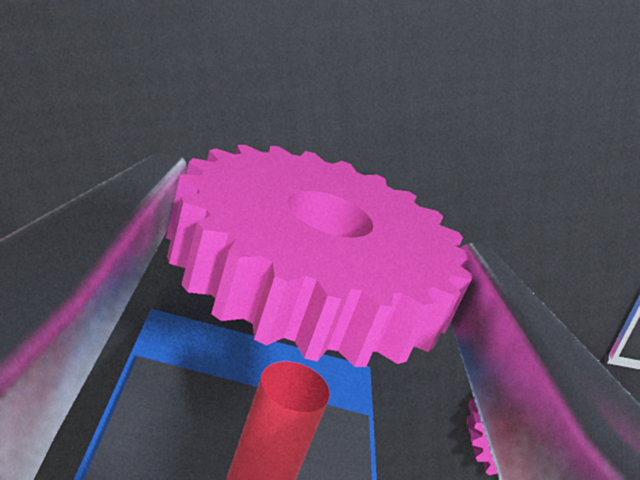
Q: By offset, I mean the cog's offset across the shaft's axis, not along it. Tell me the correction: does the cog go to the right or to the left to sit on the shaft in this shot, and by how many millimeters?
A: To the right, 5 millimeters
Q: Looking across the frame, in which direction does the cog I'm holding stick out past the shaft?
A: To the left.
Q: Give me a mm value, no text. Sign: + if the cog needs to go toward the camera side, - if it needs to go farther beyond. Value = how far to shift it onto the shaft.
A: 2
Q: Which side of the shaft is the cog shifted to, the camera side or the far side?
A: The far side, 2 mm.
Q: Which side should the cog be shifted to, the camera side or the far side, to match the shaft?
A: The camera side, 2 mm.
